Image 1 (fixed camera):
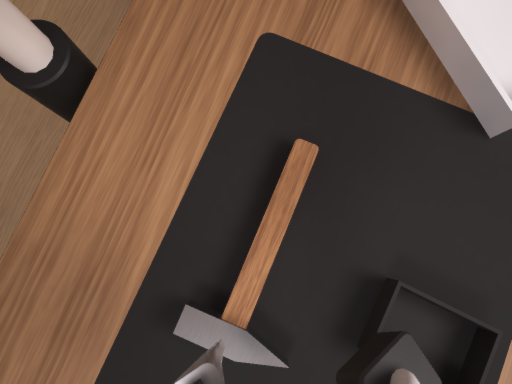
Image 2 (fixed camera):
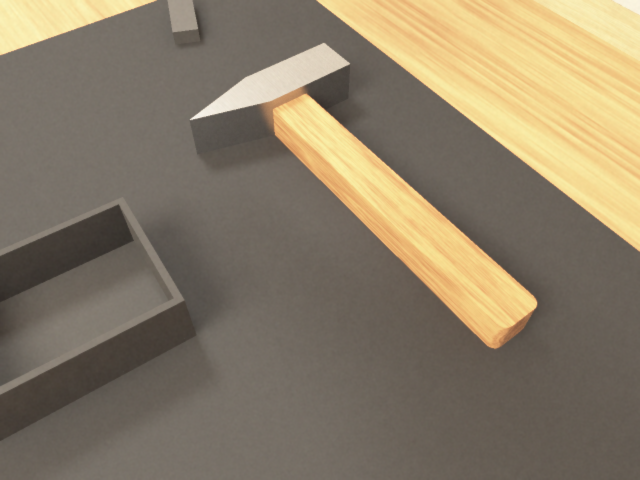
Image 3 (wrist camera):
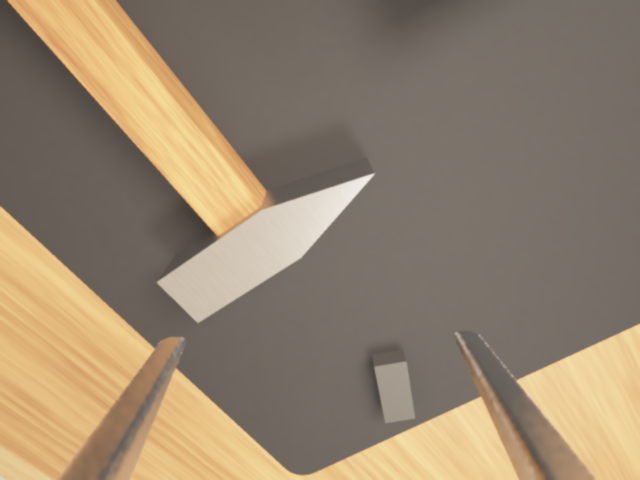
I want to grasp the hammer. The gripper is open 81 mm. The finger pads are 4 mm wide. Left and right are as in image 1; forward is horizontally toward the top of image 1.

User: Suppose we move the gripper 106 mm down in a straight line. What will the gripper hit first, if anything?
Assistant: The hammer
